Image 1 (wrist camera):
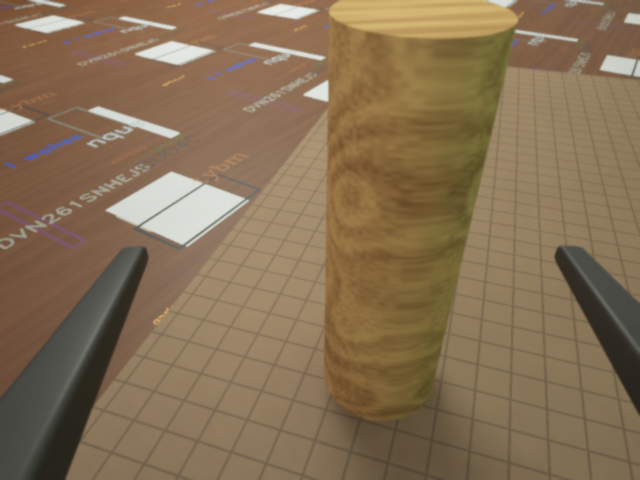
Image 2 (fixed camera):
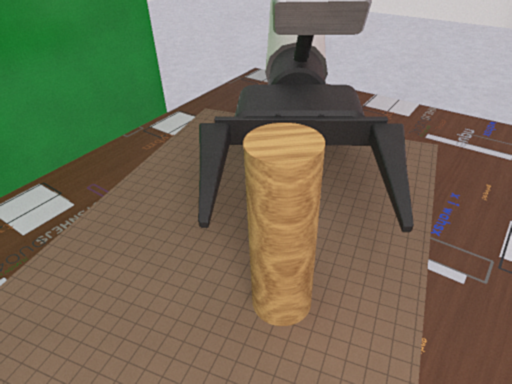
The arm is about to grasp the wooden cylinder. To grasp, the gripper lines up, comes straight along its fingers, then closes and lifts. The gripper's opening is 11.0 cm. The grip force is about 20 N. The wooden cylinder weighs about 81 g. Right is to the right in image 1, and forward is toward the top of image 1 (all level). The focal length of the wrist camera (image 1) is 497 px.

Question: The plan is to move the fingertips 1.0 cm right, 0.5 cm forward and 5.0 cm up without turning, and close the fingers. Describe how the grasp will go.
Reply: It's held firmly, and lifts cleanly.

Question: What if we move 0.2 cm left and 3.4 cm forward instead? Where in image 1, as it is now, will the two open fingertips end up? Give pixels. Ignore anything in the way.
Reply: (170, 186) and (510, 186)

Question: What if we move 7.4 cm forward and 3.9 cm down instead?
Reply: (213, 214) and (465, 214)

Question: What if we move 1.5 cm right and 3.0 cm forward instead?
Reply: (220, 193) and (567, 192)
